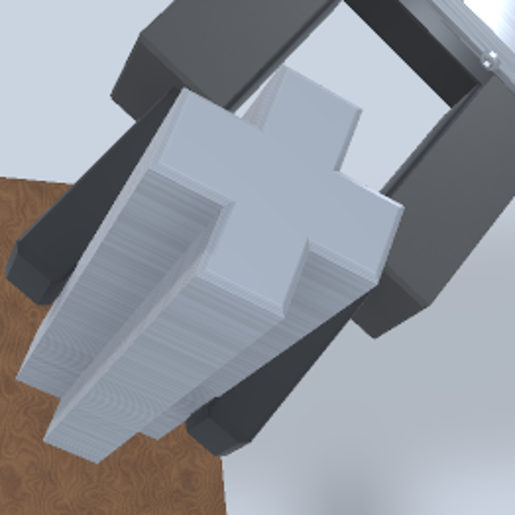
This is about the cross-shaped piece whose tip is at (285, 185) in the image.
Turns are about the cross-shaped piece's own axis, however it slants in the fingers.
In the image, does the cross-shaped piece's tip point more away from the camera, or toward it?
Toward
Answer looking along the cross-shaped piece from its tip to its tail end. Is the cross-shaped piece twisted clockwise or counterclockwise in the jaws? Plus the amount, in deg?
Counterclockwise, 18 degrees
